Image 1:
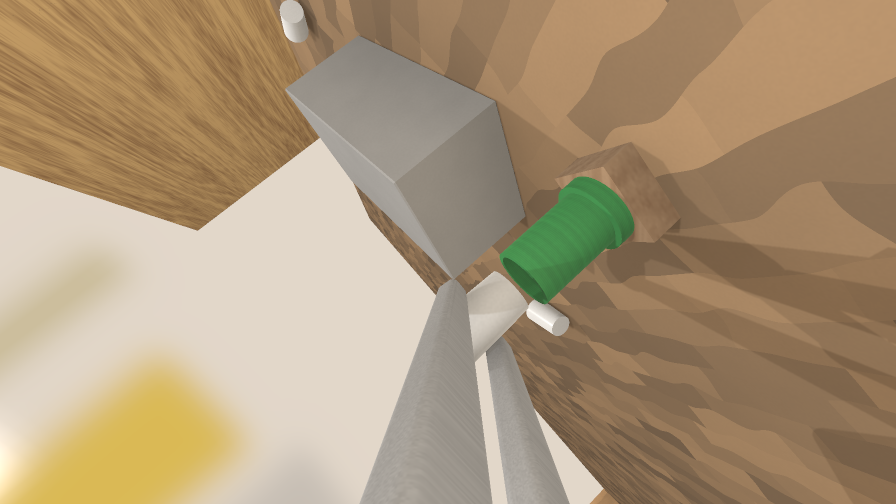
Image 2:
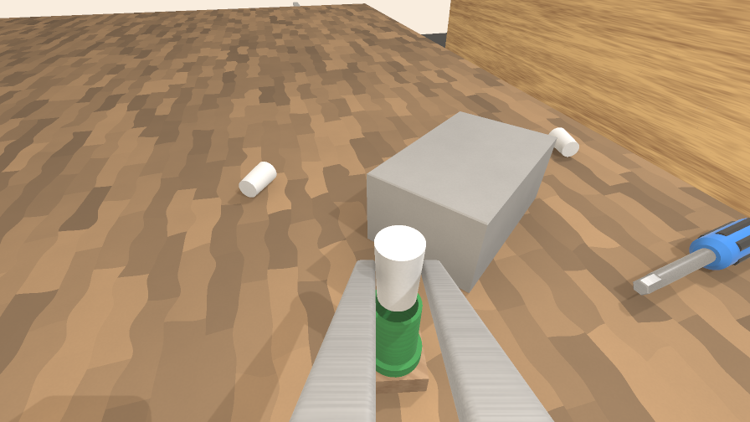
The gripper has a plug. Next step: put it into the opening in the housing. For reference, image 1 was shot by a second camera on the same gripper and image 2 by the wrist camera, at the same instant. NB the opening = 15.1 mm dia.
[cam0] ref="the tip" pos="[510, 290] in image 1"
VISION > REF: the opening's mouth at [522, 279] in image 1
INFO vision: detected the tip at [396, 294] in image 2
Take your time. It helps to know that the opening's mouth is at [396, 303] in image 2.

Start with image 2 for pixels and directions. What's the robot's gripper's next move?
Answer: It's lined up and straight, so slide it straight in.
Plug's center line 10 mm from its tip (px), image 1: [482, 315]
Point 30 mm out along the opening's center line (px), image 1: [437, 356]
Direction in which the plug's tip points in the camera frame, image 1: [0.75, -0.65, 0.15]
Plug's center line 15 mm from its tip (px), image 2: [398, 263]
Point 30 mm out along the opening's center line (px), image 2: [400, 238]
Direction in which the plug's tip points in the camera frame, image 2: [0.00, 0.78, 0.62]
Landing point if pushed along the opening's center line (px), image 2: [396, 303]
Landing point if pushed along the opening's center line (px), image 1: [522, 279]
